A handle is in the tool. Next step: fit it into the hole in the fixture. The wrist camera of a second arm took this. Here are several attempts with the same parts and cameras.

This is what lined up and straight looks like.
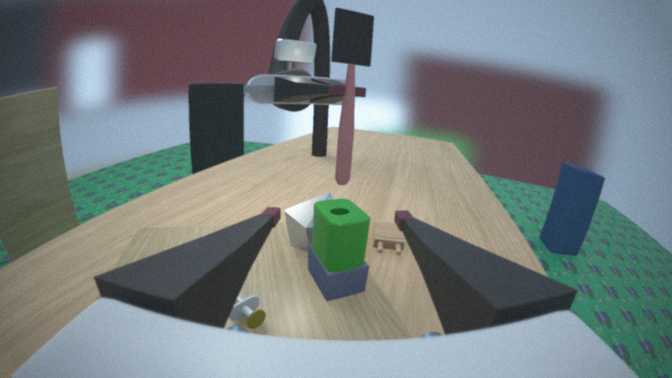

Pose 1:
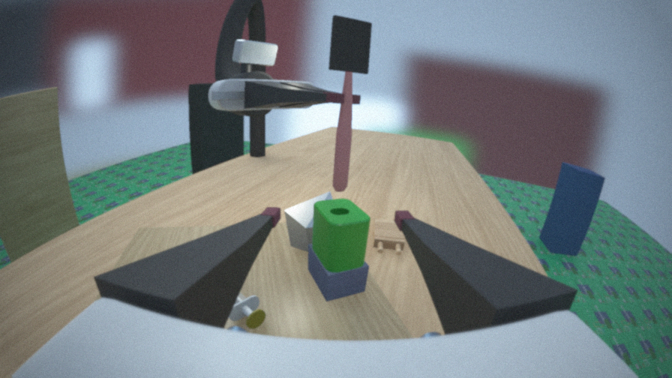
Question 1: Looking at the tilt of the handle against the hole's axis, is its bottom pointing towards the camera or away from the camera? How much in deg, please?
0.1° towards

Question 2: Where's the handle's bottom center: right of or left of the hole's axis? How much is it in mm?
1 mm left
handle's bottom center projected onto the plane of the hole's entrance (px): (338, 210)
